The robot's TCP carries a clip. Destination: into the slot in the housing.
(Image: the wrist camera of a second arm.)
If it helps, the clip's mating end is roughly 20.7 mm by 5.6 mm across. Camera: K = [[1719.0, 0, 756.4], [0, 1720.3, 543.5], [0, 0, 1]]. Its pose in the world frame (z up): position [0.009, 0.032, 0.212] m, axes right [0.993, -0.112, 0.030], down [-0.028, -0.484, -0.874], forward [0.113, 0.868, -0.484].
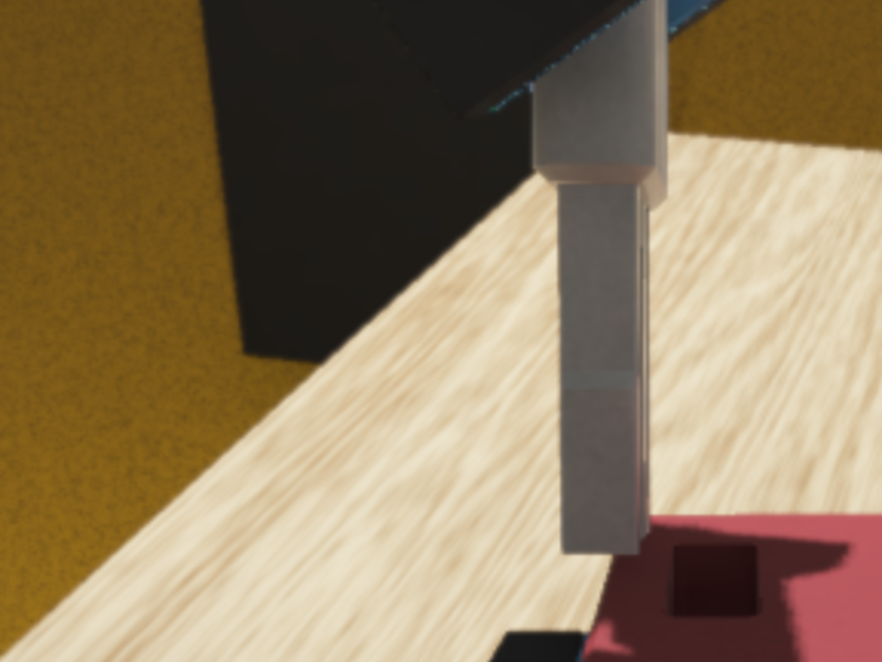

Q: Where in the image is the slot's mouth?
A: (713, 577)
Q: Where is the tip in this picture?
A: (609, 541)
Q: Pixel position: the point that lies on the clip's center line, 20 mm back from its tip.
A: (606, 279)
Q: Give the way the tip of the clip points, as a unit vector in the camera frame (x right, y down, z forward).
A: [0.00, 0.99, 0.10]
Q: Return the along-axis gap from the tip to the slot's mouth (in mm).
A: 2
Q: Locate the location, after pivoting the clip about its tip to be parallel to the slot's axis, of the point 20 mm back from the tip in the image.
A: (603, 279)
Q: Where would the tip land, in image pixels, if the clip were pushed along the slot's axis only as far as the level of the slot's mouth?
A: (609, 564)
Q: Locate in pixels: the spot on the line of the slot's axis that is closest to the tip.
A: (713, 554)
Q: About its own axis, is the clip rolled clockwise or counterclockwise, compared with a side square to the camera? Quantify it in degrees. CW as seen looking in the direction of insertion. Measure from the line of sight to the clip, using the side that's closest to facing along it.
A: 4° clockwise
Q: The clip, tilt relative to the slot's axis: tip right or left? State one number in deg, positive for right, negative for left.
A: 0
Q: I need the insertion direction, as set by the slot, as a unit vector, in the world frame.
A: [0.00, -0.27, -0.96]
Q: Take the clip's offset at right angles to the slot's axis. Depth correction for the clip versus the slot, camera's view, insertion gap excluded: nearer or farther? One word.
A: nearer
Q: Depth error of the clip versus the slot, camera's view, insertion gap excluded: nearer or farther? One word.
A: farther
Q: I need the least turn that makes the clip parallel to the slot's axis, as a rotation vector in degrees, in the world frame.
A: [8, -1, 0]
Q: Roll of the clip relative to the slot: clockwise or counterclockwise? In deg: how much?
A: 0°
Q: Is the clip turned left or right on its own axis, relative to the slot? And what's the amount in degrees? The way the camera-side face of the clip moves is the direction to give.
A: 0°
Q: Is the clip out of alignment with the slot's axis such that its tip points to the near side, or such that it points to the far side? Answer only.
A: Near side
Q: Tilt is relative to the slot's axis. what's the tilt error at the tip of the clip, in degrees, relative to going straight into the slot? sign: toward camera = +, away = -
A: +8°
